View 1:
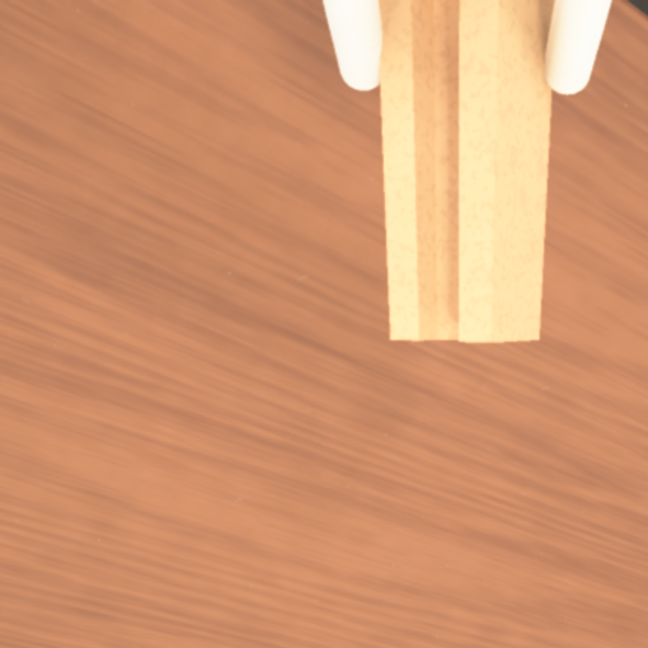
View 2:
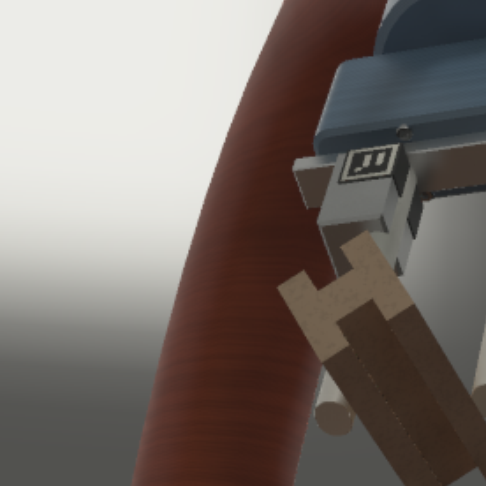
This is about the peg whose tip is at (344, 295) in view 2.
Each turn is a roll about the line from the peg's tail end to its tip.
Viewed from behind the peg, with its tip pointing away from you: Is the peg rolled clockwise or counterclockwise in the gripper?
clockwise
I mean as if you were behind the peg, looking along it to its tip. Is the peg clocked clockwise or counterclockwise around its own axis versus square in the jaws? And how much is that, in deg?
clockwise, 30 degrees
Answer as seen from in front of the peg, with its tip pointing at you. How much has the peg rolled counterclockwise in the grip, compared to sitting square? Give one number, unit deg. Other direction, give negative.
+30
